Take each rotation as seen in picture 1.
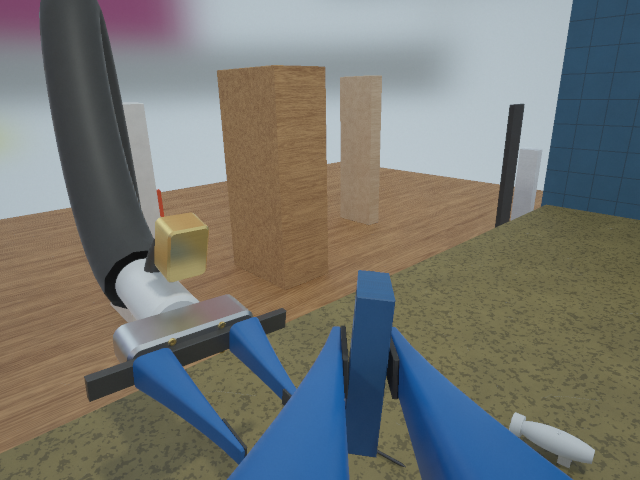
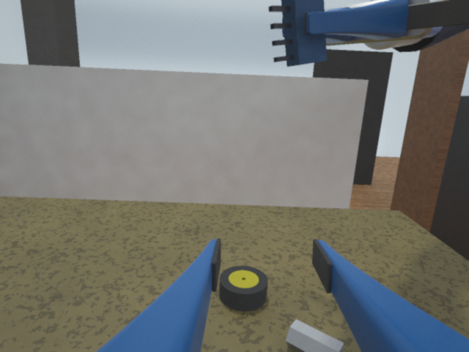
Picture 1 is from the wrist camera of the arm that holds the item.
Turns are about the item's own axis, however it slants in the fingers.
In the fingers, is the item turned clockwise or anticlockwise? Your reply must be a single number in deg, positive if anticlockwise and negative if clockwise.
-5
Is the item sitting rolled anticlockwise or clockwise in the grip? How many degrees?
5 degrees clockwise
